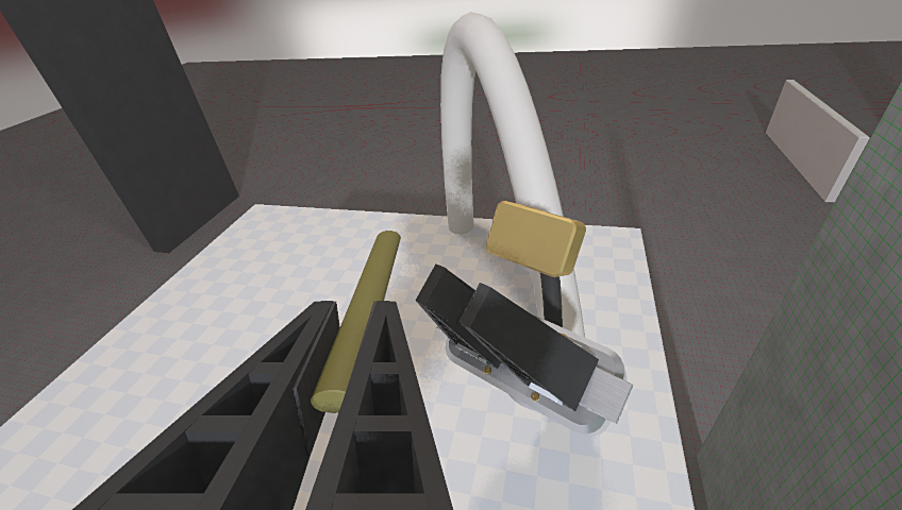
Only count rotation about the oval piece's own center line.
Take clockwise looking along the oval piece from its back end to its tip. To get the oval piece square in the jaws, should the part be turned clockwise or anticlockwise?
clockwise
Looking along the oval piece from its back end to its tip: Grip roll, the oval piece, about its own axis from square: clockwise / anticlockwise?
anticlockwise
